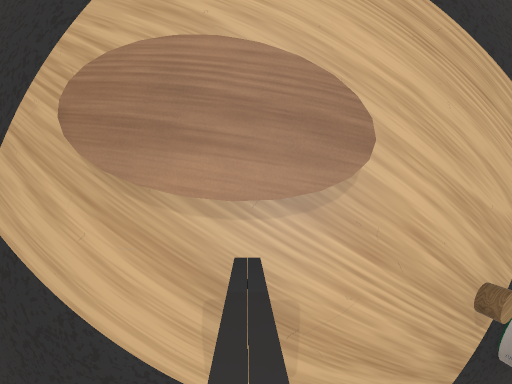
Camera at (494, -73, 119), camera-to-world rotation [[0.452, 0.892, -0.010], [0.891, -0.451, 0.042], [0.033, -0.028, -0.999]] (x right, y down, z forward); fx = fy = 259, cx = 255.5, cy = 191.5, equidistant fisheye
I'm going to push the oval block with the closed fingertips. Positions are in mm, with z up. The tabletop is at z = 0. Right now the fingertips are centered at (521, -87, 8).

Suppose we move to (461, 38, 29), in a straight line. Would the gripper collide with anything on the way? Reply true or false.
true
